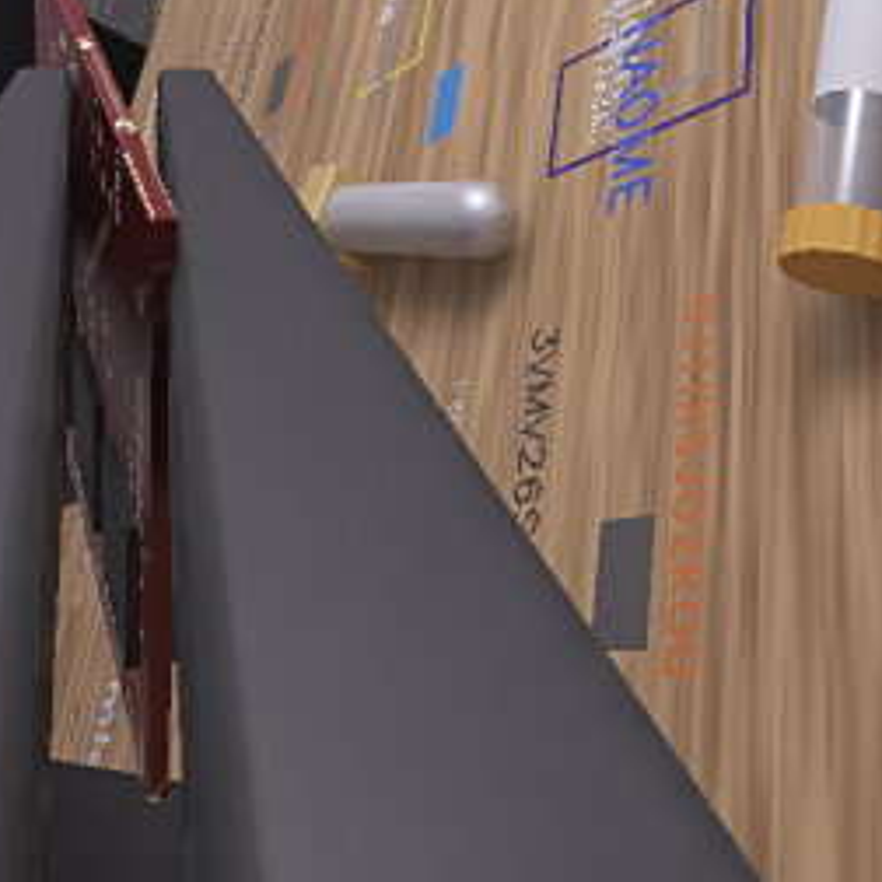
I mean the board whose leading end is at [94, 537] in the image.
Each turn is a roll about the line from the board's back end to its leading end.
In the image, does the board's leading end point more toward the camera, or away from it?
away
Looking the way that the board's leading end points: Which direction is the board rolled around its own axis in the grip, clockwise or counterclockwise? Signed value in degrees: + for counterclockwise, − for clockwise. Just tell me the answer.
+10.5
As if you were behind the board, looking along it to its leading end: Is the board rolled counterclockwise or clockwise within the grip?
counterclockwise
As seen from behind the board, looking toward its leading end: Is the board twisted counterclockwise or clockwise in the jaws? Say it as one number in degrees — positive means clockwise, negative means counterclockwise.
-10.5
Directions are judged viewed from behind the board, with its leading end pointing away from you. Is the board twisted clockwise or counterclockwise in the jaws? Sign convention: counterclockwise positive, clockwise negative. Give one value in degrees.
+10.5
